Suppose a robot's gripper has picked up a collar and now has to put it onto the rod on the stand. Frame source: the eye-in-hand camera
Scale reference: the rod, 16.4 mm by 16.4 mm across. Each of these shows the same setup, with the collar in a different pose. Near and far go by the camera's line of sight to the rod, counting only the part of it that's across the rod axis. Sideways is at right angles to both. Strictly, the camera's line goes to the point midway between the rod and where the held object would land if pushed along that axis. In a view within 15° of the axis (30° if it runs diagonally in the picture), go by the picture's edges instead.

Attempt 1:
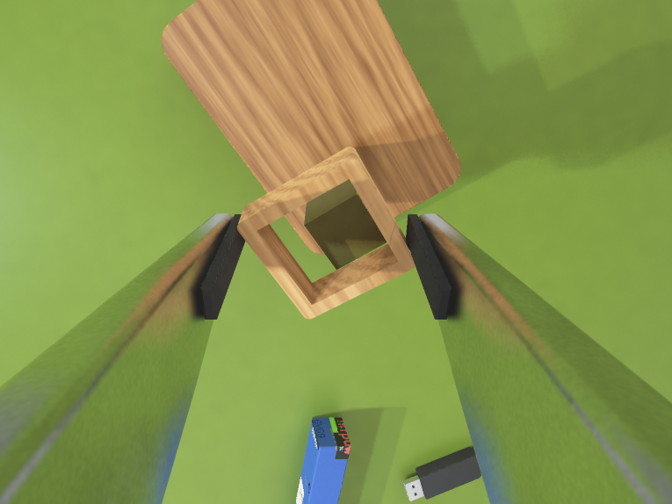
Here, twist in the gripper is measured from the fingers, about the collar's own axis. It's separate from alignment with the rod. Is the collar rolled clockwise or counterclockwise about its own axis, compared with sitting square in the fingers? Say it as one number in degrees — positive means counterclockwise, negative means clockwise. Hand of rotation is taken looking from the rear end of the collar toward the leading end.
31

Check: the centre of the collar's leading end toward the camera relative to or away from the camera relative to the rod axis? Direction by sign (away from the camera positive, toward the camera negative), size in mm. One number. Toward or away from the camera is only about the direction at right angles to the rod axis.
-3.0
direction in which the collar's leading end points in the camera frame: [-0.02, -0.46, 0.89]
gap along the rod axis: 1.9 mm

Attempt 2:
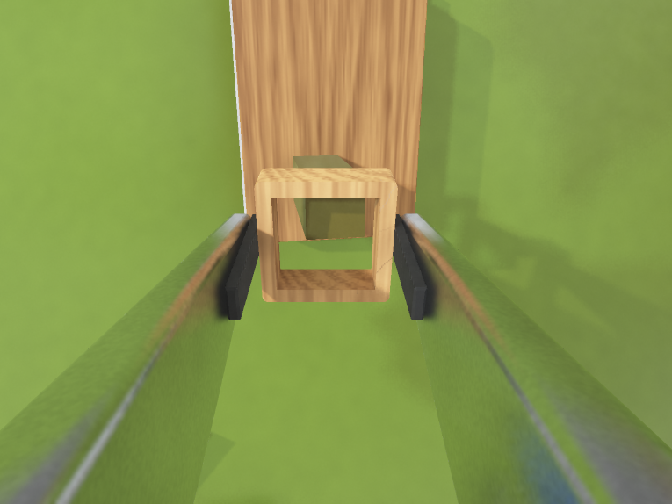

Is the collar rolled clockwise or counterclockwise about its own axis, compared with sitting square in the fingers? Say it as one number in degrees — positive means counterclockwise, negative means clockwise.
0

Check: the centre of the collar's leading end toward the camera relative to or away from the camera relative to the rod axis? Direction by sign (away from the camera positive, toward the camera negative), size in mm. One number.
1.6
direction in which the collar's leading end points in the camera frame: [0.00, -0.45, 0.89]
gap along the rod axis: 4.5 mm
